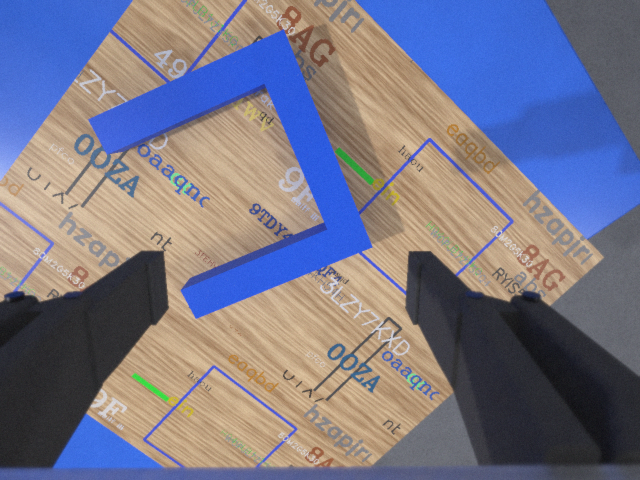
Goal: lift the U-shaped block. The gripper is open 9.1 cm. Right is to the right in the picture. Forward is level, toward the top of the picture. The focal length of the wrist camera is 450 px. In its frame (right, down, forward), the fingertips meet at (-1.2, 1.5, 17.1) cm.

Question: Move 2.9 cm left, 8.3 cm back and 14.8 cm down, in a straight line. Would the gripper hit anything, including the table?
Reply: Yes

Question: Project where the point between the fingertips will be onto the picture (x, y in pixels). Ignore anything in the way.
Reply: (261, 315)

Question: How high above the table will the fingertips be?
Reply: -0.3 cm
